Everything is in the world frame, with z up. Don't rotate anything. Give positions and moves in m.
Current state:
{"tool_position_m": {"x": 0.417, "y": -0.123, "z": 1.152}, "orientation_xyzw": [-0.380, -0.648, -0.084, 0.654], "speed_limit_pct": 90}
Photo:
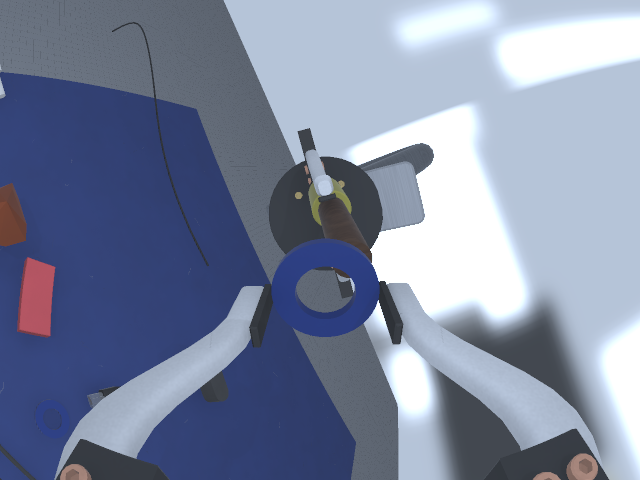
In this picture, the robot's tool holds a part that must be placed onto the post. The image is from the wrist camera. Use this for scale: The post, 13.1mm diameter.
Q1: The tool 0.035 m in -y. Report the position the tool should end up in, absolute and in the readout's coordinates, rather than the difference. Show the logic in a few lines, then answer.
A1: Now at {"x": 0.417, "y": -0.123, "z": 1.152}
Move by {"x": 0.000, "y": -0.035, "z": 0.000}
x: 0.417 + 0.000 = 0.417
y: -0.123 - 0.035 = -0.158
z: 1.152 + 0.000 = 1.152
Answer: {"x": 0.417, "y": -0.158, "z": 1.152}
